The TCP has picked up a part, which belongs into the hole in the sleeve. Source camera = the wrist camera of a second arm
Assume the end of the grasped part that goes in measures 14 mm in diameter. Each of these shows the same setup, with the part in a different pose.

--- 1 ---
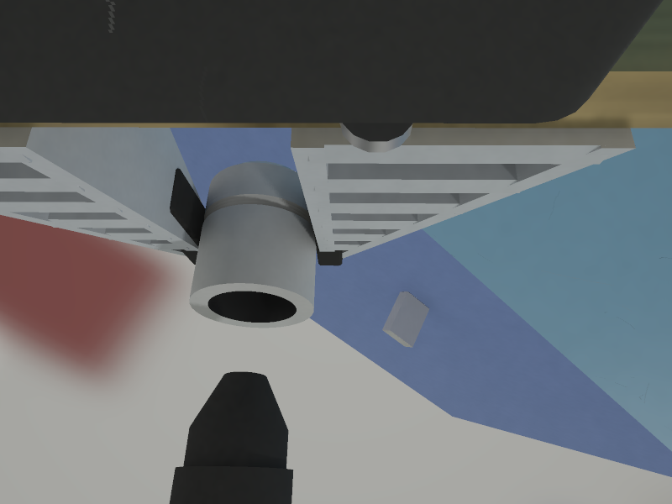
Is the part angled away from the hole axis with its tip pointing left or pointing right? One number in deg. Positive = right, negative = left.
0

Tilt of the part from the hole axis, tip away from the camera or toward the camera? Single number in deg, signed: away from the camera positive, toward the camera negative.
0

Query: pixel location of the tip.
(245, 376)

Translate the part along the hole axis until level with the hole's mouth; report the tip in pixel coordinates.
(252, 308)

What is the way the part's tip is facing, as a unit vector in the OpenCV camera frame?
[0.01, -0.88, 0.47]

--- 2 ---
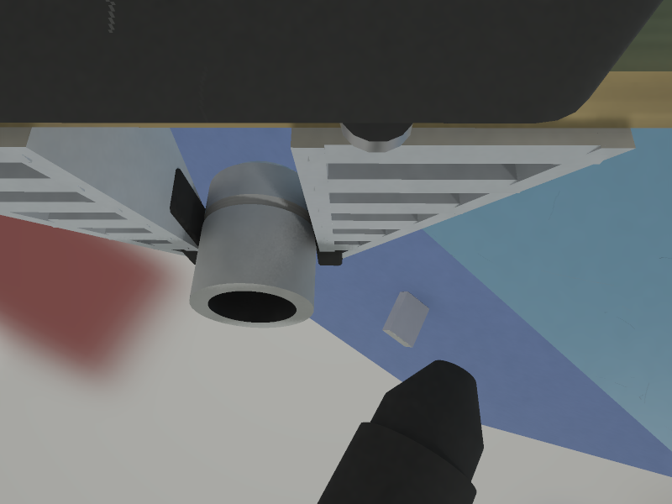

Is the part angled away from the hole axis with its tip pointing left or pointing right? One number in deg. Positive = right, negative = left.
30

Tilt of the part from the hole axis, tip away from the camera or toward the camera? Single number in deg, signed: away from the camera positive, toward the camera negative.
5

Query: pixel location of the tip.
(453, 373)

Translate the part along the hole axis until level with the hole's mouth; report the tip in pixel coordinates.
(445, 297)

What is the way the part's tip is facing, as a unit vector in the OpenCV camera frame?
[0.51, -0.72, 0.47]
